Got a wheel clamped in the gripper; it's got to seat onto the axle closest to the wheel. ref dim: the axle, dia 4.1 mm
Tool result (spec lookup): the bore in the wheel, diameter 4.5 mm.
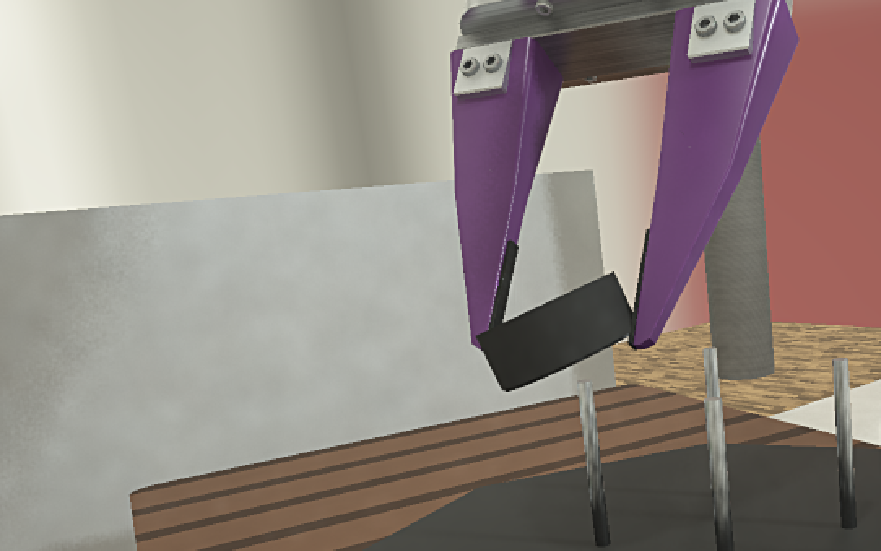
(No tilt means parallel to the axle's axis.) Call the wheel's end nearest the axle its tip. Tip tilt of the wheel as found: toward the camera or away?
As found, the tip is tilted 5.7° toward the camera.
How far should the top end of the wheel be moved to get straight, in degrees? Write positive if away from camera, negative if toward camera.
-5.7°
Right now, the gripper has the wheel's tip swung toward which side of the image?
Right
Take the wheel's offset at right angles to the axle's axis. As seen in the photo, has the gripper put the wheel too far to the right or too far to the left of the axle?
It has put it too far to the left.
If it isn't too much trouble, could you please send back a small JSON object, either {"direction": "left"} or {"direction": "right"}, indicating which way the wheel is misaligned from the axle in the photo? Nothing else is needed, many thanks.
{"direction": "left"}
